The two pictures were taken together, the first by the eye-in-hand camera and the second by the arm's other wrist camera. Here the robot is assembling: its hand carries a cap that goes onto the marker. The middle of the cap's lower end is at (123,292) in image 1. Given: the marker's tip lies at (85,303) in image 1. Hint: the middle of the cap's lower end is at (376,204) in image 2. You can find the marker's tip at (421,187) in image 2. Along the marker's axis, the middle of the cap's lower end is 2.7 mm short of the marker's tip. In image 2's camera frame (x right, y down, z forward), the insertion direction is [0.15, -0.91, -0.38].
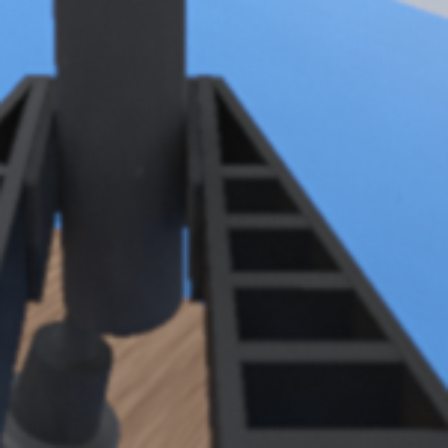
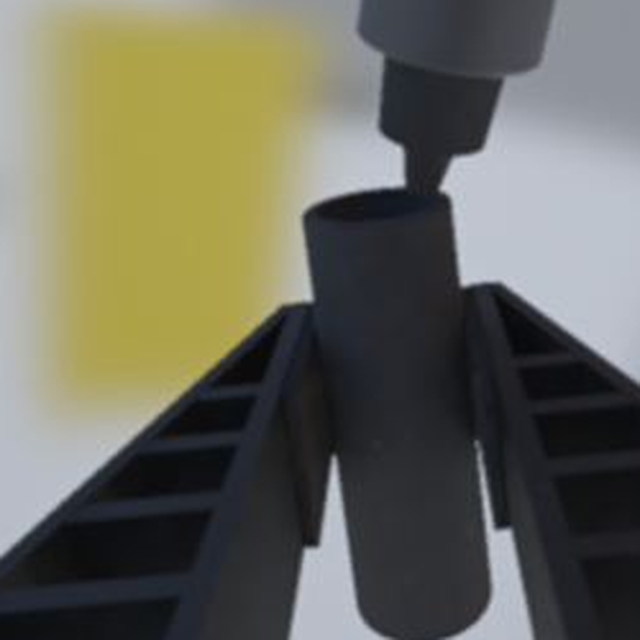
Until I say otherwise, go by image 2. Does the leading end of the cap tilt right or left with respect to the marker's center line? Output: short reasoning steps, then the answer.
Leading end at (376,204)
30 mm back along its center line: (407,458)
If it were straight, that would be at (339,424)
The difference has a component of 71.4 px right
At about 8.5 px/mm, that's 71.4 / 8.5 = 8.4 mm
Its tail end leans asin(8.4 / 30) = 16° that way, so its leading end points left
Final answer: left
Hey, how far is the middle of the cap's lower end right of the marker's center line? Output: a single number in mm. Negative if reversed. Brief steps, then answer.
Leading end at (376,204), marker at (421,187)
Gap along the axis ≈ 2.7 mm
Pushed straight on, it lands at (380,181)
Its miss has a component of 42.0 px left
Scale that way ≈ 9.46 px/mm
Offset = 42.0 / 9.46 = 4.4 mm
Final answer: -4.4
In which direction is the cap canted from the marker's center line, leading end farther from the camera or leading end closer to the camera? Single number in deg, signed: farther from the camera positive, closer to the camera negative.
11
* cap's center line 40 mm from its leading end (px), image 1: (119,12)
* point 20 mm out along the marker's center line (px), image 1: (125,160)
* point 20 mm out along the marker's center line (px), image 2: (392,343)
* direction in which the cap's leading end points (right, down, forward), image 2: [-0.12, -0.98, -0.19]
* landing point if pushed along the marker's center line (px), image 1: (118,311)
